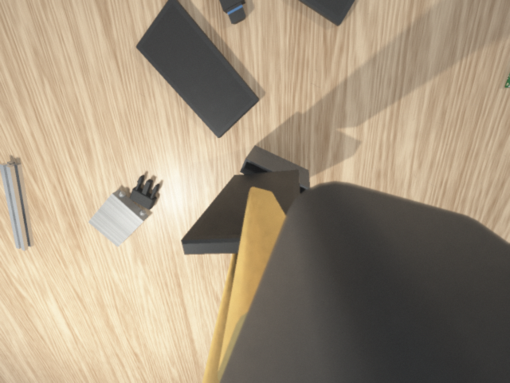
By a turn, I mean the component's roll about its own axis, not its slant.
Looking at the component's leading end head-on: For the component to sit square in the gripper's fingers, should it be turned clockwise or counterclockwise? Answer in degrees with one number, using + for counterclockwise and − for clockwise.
24
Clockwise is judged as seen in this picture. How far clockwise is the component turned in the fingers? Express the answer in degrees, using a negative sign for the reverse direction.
-24
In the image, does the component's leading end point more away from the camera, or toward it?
away
